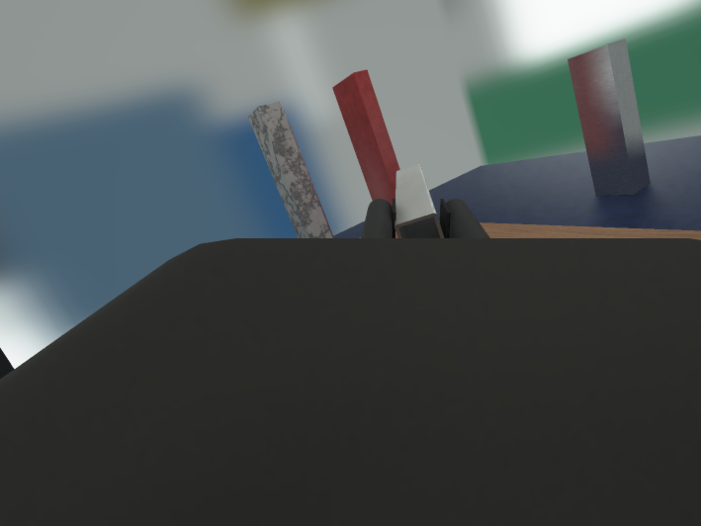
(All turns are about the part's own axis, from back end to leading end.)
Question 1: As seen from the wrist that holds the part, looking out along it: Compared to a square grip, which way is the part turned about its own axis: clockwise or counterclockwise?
counterclockwise

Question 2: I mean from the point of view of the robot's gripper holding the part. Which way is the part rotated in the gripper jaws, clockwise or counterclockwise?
counterclockwise
